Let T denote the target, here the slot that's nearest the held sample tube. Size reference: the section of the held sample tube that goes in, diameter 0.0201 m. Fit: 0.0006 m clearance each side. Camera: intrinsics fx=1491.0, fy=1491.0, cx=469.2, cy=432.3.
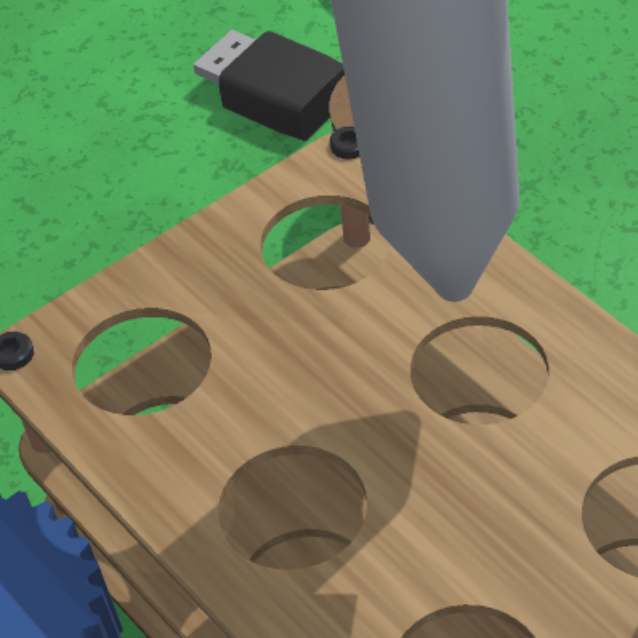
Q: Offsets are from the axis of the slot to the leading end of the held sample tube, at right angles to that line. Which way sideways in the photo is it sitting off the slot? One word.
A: left

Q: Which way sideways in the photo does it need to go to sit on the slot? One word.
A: right

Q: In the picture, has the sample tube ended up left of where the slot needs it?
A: Yes

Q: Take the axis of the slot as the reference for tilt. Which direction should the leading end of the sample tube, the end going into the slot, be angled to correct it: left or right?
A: left

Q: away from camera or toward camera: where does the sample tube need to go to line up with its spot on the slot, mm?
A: away from camera, 0.6 mm
